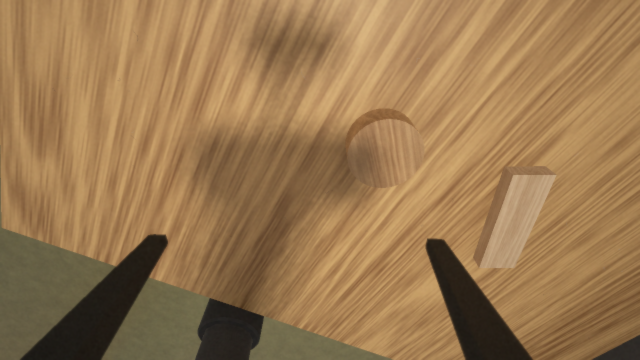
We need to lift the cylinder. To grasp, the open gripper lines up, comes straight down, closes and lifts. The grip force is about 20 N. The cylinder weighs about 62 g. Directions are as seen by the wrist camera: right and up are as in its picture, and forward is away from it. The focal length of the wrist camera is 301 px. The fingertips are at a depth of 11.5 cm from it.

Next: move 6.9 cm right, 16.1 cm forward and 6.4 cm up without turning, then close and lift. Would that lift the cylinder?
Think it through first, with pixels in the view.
Open fingertips: (331, 134) and (439, 135)
Their height above the table: 1.2 cm
Way in: clear.
The fingers overlap it by 1.6 cm from their tips.
Width at the pads: 6.5 cm
Once gripped, the pads press on it about 20° from head-on.
Weight: about 62 g
Center of mass: (383, 148), 1.3 cm horizontally from the middle of where it's gripped
The pads can hold that.
Answer: Yes

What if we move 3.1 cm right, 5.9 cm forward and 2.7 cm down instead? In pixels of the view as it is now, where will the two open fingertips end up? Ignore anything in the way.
(272, 264) and (444, 267)

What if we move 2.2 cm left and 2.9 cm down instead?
(109, 313) and (368, 318)
